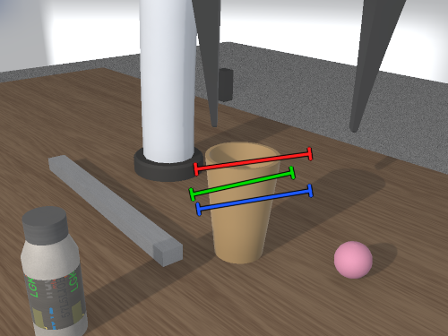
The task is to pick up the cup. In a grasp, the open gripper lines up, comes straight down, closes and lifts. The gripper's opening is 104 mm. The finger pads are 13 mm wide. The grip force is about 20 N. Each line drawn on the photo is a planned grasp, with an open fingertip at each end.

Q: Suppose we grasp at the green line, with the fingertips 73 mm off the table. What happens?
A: It's held firmly, and lifts cleanly.
